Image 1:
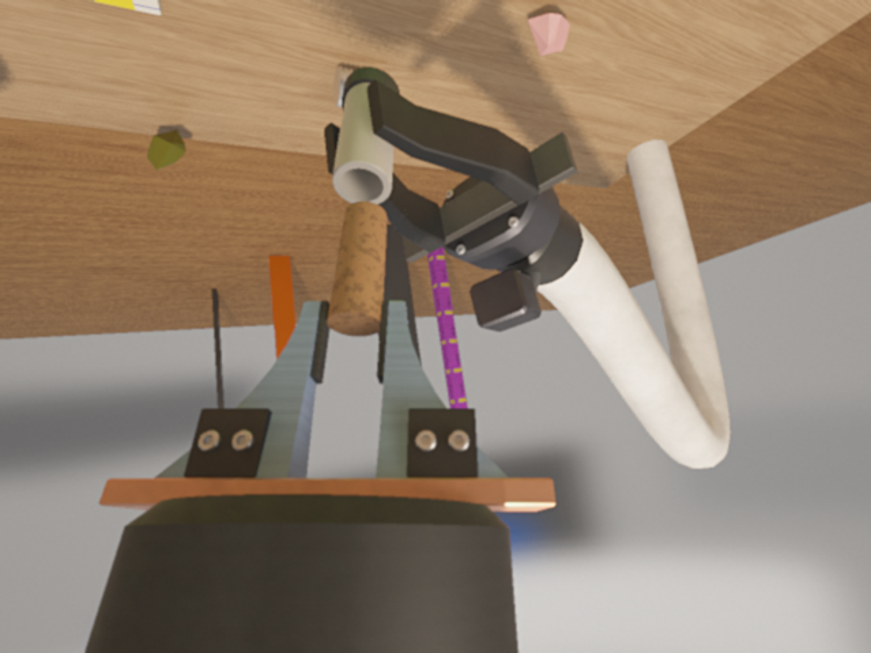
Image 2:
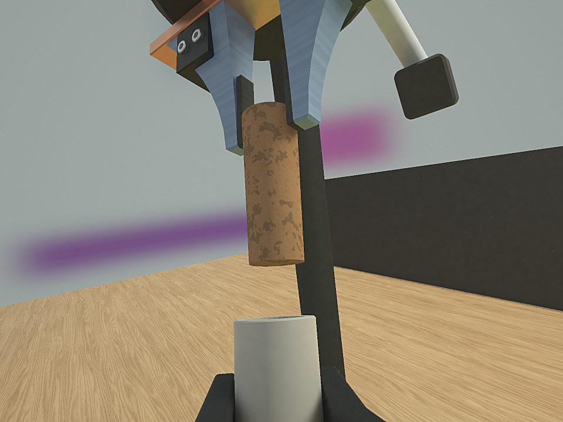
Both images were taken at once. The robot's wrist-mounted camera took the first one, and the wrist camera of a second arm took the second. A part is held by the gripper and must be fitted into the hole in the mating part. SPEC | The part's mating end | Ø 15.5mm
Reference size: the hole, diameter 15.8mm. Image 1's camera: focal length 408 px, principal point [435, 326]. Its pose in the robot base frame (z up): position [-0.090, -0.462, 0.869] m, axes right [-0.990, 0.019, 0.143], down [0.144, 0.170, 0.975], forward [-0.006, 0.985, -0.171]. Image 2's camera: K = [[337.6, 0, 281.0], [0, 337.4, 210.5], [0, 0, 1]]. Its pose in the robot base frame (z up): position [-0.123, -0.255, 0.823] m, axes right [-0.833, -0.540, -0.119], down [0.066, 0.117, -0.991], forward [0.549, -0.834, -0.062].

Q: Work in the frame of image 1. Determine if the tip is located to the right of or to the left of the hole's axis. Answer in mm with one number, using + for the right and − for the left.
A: +2.6
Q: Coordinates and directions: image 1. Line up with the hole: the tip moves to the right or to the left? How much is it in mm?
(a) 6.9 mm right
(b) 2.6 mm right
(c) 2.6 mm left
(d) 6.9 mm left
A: c
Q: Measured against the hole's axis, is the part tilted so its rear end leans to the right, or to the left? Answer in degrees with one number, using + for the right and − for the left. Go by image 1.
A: 0
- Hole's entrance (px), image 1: [362, 185]
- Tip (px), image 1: [366, 216]
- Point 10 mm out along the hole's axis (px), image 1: [359, 206]
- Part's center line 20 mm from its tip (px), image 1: [361, 262]
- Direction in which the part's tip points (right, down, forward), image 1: [0.00, -0.89, 0.46]
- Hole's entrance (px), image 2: [274, 317]
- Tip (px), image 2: [276, 263]
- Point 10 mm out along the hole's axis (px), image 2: [272, 278]
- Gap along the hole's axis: 13.9 mm
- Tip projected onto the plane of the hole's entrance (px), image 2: [279, 317]
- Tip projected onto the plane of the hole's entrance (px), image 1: [368, 187]
